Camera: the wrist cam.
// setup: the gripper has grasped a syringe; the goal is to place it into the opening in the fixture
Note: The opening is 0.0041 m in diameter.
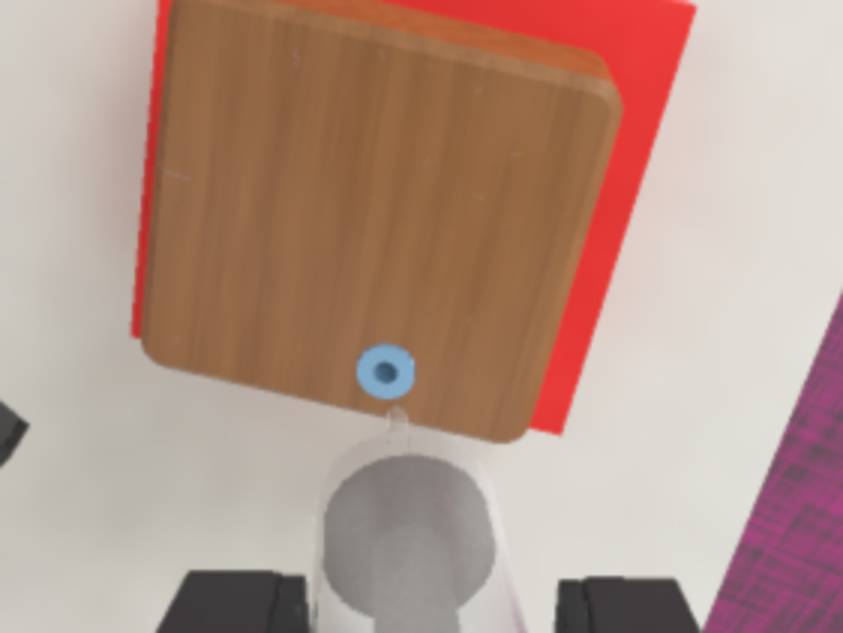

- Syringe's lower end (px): (396, 414)
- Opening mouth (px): (385, 373)
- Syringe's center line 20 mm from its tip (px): (403, 490)
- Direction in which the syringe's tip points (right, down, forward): [-0.10, -0.39, 0.91]
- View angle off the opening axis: 30°
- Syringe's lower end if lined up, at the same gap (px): (374, 409)
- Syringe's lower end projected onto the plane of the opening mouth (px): (405, 377)
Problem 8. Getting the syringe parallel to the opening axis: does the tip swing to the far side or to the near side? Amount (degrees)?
3° to the near side
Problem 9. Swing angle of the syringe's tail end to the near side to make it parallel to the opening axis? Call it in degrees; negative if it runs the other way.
-3
